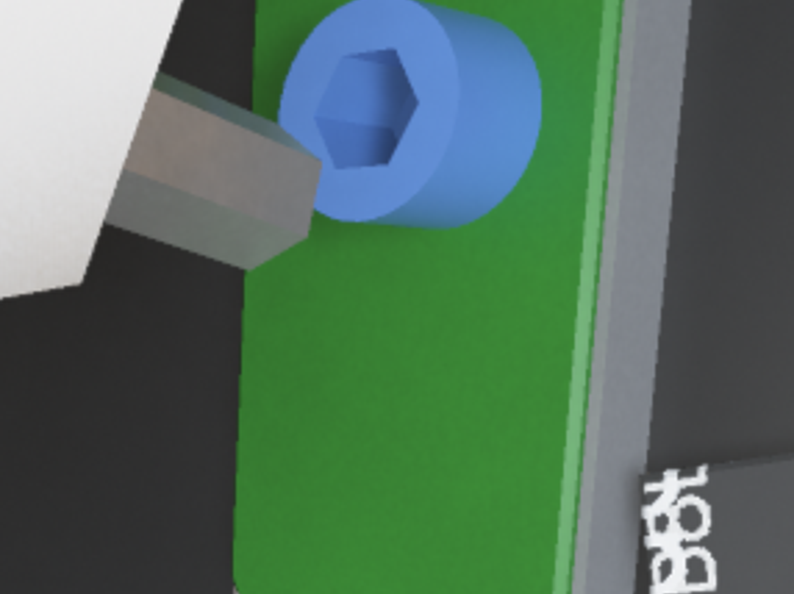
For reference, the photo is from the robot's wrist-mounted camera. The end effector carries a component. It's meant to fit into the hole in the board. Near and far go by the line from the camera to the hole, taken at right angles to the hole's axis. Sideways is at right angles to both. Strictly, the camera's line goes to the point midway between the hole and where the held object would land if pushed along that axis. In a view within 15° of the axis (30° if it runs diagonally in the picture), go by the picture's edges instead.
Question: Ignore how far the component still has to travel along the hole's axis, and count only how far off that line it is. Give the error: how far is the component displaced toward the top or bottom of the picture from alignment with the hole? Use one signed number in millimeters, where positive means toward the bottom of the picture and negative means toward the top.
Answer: +7 mm
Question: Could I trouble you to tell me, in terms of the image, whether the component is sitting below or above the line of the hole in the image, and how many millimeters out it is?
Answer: Below, 7 mm
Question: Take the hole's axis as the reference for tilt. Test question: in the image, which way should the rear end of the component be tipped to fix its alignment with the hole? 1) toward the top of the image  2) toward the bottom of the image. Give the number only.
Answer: 2
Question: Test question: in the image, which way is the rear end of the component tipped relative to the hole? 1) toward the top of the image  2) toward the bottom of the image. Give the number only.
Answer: 1
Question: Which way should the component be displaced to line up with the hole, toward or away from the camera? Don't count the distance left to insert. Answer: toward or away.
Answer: away
